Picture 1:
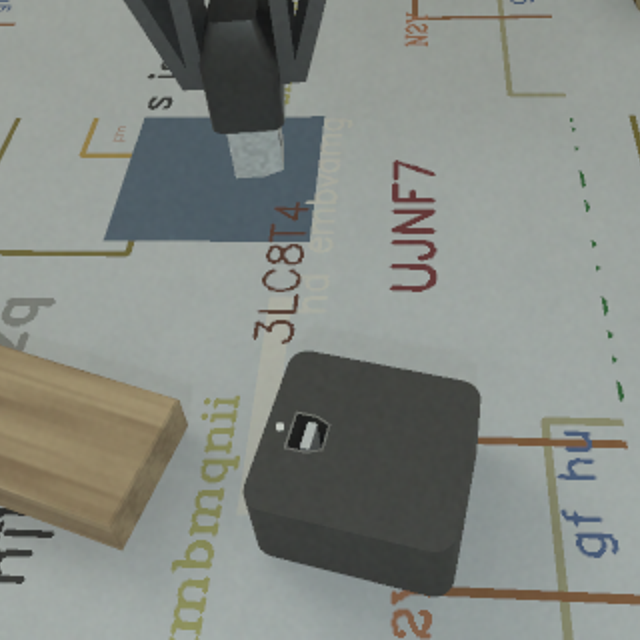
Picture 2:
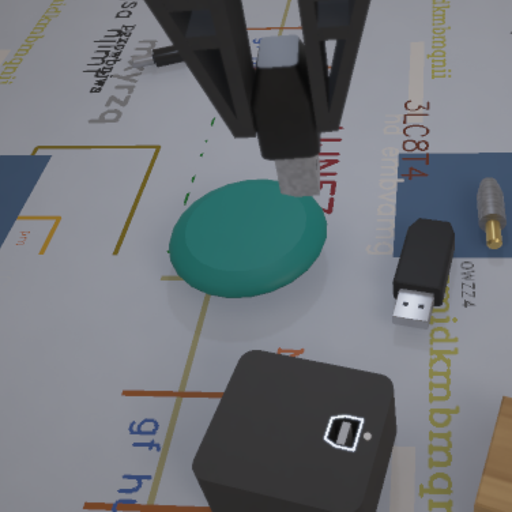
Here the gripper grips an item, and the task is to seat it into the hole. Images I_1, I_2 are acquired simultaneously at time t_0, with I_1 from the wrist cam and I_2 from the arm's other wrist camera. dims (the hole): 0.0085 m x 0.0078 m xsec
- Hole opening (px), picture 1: [308, 433]
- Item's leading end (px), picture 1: [260, 160]
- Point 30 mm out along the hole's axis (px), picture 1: [295, 357]
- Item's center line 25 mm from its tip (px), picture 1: [238, 29]
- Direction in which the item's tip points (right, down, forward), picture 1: [0.06, 0.73, 0.68]
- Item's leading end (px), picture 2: [300, 182]
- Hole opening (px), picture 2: [343, 431]
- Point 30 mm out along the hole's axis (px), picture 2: [332, 367]
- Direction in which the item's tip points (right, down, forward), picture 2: [0.06, 0.73, 0.68]
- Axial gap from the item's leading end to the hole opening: 88.2 mm
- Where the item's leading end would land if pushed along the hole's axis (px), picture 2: [341, 422]
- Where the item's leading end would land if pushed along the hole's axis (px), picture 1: [310, 444]

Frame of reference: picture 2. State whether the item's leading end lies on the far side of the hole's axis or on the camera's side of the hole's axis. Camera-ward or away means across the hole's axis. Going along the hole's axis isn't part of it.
Far side

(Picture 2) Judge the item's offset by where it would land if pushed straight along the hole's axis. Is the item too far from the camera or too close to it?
Too far from the camera, by 2.7 mm.

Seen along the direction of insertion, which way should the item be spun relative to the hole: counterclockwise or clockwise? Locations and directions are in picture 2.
It should be spun clockwise.

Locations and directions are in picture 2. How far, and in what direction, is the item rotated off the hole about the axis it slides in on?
17.0 degrees counterclockwise

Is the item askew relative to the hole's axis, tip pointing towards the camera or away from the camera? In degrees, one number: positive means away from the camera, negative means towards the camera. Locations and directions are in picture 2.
0.0
